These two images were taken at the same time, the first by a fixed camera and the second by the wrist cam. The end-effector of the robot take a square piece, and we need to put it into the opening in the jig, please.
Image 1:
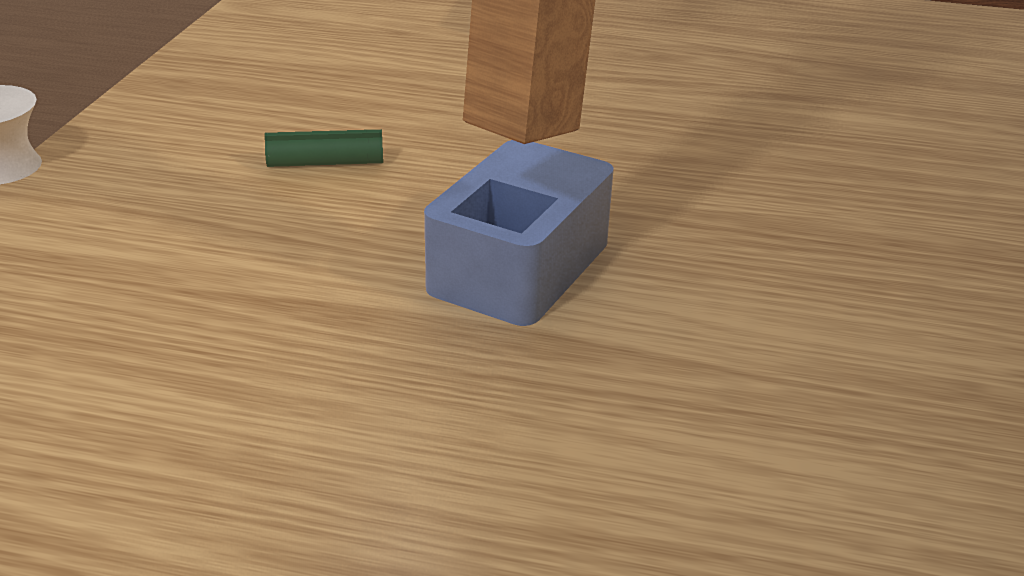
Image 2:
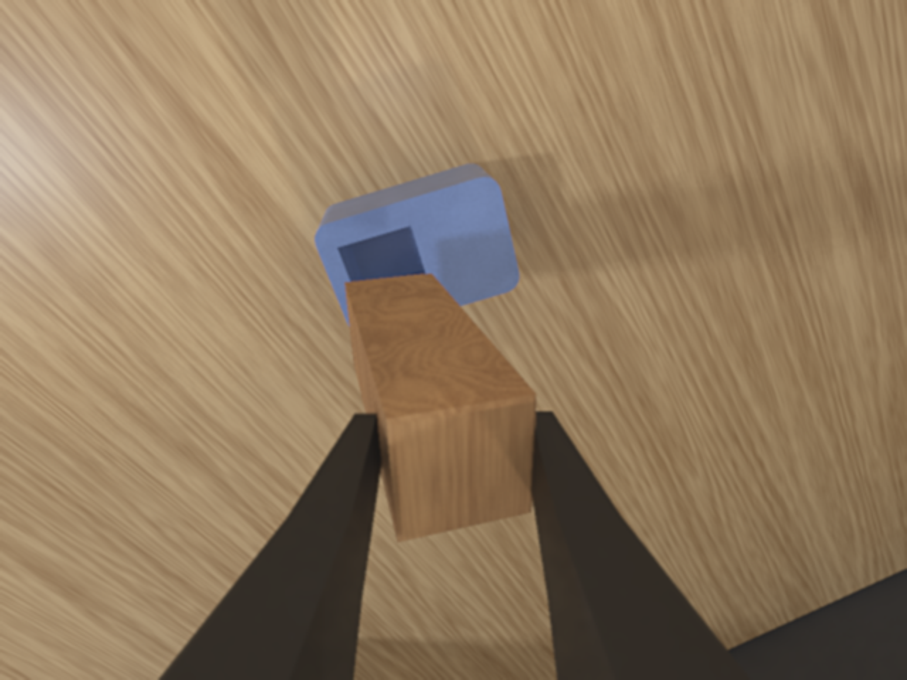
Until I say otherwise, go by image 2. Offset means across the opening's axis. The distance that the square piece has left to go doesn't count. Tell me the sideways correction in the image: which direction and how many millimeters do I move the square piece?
Left, 2.1 mm
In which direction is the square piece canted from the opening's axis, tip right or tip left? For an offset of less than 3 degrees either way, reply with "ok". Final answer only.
Left
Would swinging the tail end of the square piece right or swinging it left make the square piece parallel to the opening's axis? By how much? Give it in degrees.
Left, 9 degrees
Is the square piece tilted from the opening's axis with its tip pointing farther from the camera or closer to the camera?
Farther
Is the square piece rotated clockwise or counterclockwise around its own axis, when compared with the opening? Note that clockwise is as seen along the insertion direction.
Clockwise
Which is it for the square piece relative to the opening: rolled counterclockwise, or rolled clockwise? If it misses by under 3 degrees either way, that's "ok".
Clockwise
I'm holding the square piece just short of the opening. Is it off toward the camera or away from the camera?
It's off away from the camera.
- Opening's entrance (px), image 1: [505, 205]
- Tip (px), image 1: [521, 127]
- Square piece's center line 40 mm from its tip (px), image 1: [530, 34]
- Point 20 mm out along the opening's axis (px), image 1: [506, 165]
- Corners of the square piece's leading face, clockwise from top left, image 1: [466, 122], [518, 111], [575, 131], [524, 144]
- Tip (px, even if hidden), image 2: [391, 317]
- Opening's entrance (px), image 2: [386, 271]
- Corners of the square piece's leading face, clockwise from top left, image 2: [347, 284], [428, 275], [431, 348], [355, 359]
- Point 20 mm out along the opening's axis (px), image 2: [386, 286]
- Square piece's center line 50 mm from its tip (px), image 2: [416, 368]
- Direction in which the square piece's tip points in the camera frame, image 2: [-0.27, -0.38, 0.88]
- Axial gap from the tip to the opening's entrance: 0.0406 m
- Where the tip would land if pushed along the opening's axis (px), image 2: [390, 283]
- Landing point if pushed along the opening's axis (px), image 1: [518, 208]
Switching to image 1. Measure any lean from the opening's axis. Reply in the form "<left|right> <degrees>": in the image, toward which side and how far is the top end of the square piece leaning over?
right 4
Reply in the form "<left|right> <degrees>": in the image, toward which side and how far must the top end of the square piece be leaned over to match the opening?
left 4
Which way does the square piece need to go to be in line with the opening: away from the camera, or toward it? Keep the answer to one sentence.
It needs to go away from the camera.
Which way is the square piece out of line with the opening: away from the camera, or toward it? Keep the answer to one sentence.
It is out of line toward the camera.
